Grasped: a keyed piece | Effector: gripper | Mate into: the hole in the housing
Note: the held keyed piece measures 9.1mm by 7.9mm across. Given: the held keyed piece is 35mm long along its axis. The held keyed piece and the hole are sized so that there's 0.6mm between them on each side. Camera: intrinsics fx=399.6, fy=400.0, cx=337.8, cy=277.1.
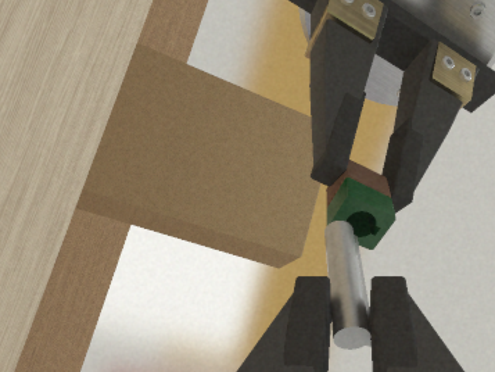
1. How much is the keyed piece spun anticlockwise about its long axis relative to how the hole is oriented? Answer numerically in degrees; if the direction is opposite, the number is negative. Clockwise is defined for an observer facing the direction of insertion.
-1
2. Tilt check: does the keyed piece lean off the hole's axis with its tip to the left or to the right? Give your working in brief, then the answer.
Tip at [338, 232]
30 mm back along its center line: [349, 318]
If it were straight, that would be at [342, 314]
The difference has a component of 6.4 px to the right
At about 4.59 px/mm, that's 6.4 / 4.59 = 1.4 mm
Its rear end leans asin(1.4 / 30) = 3° that way, so its tip points to the left
Final answer: left
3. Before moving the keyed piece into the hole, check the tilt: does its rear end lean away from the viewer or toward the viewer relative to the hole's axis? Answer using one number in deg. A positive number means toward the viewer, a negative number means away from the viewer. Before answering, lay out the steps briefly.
If it were straight, the keyed piece would be seen about 36° from end-on
It's seen about 39° from end-on
Its rear end leans 39 - 36 = 3° away from the viewer, so its tip points toward the viewer
Final answer: -3
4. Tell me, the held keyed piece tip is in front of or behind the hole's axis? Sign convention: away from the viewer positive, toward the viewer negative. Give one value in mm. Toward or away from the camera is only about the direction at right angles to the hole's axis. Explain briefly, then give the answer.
Tip at [338, 232], hole at [360, 224]
Gap along the axis ≈ 6.2 mm
Pushed straight in, it lands at [338, 219]
Its miss has a component of 7.1 px toward the viewer
Scale that way ≈ 2.92 px/mm
Offset = 7.1 / 2.92 = 2.4 mm
Final answer: -2.4
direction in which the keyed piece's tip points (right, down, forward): [-0.08, -0.71, 0.70]
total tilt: 4 degrees
